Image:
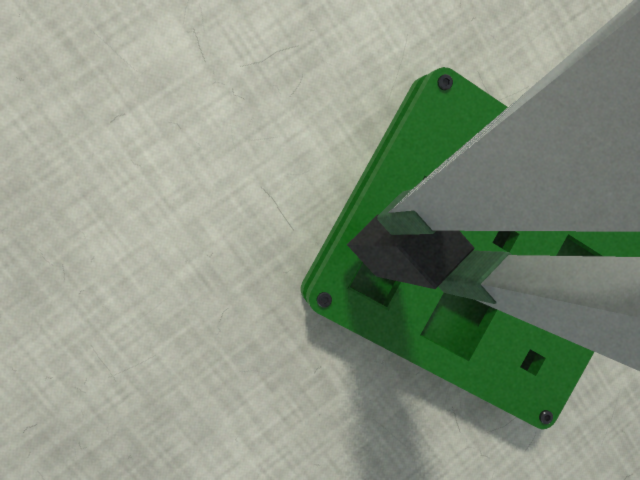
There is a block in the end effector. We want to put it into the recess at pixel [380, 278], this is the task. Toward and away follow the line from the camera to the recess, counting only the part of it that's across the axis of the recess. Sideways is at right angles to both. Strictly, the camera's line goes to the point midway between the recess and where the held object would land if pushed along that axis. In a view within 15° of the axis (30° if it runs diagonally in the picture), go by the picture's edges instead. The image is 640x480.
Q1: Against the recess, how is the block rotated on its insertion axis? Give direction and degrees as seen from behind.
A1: Clockwise 18°
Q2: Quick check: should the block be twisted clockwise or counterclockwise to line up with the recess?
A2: counterclockwise
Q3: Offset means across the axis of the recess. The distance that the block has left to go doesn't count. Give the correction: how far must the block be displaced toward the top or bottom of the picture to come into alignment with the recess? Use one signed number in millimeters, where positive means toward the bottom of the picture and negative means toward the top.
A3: +9.5 mm
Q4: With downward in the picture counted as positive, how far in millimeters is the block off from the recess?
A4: -9.5 mm
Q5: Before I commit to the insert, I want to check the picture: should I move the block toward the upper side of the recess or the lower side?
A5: Move it toward the lower side in the picture.
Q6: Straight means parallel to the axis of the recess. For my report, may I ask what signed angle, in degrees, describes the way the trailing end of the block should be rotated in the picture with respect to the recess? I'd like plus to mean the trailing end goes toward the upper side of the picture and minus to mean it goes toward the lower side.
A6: -6°
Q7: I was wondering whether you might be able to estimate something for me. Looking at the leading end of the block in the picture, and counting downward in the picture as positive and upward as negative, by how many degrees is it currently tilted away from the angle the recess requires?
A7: +6°
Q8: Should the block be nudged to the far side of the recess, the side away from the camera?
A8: Yes
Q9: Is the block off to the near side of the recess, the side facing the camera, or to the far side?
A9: near
